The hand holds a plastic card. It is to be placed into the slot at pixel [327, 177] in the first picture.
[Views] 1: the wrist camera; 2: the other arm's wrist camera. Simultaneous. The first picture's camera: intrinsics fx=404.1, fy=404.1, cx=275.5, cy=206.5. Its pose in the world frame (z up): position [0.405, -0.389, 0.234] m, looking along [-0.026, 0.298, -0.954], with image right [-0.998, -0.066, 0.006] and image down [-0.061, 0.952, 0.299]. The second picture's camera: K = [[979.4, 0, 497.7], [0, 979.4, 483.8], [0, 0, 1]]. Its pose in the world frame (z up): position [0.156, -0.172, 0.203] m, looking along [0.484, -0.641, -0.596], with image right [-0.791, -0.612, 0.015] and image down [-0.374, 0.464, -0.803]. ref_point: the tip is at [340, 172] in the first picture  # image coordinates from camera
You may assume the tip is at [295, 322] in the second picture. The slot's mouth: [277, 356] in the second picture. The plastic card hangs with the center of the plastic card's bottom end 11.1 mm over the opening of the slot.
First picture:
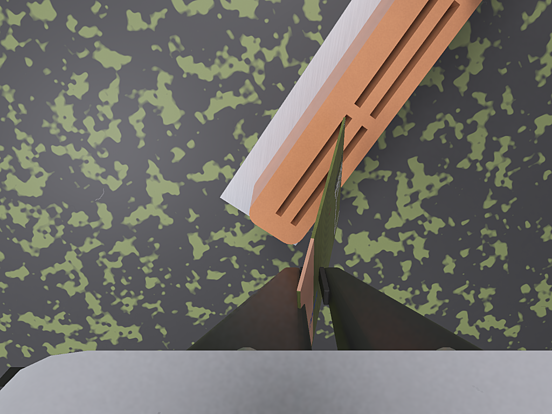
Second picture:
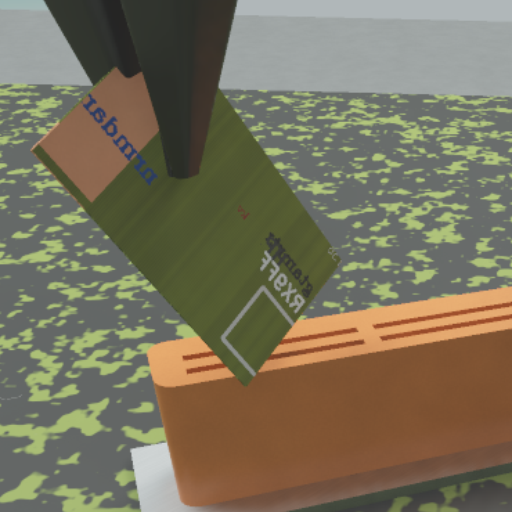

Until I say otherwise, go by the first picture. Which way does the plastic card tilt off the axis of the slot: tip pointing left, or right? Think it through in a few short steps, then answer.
Tip at [340, 172]
50 mm back along its center line: [321, 256]
If it were straight, that would be at [365, 206]
The difference has a component of 38.4 px left
At about 2.99 px/mm, that's 38.4 / 2.99 = 12.8 mm
Its back end leans asin(12.8 / 50) = 15° that way, so its tip points right
Final answer: right
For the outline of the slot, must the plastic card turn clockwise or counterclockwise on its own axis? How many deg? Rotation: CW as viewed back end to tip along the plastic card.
clockwise, 34 deg
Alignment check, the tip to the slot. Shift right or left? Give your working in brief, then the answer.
Tip at [340, 172], slot at [327, 177]
Gap along the axis ≈ 11.1 mm
Pushed straight in, it lands at [337, 167]
Its miss has a component of 9.0 px right
Scale that way ≈ 2.14 px/mm
Offset = 9.0 / 2.14 = 4.2 mm
Final answer: left
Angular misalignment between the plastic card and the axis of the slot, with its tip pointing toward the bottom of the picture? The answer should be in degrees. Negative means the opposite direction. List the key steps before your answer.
Tip at [340, 172]
50 mm back along its center line: [321, 256]
If it were straight, that would be at [365, 206]
The difference has a component of 56.8 px toward the bottom of the picture
At about 2.8 px/mm, that's 56.8 / 2.8 = 20.3 mm
Its back end leans asin(20.3 / 50) = 24° that way, so its tip points toward the top of the picture
Final answer: -24
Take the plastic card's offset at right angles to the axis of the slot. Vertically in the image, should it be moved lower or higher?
Lower
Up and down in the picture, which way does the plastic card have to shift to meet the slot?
Down
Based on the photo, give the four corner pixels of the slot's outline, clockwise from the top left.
[362, 125], [367, 129], [295, 226], [290, 222]
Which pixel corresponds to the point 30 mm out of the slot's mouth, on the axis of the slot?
[337, 195]
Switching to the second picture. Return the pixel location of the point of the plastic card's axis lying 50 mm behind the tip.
[192, 193]
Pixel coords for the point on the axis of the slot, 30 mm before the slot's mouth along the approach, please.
[265, 267]
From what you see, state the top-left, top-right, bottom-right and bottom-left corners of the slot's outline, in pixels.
[185, 369], [363, 339], [365, 343], [187, 374]
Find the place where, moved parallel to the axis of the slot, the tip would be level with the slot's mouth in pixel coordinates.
[299, 353]
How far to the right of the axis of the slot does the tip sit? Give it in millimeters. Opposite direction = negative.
6.6
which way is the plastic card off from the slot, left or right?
right
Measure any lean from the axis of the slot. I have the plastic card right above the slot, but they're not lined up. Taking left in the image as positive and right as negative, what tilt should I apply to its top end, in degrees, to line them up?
-28°
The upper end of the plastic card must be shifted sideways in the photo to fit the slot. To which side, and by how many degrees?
Right, 28°
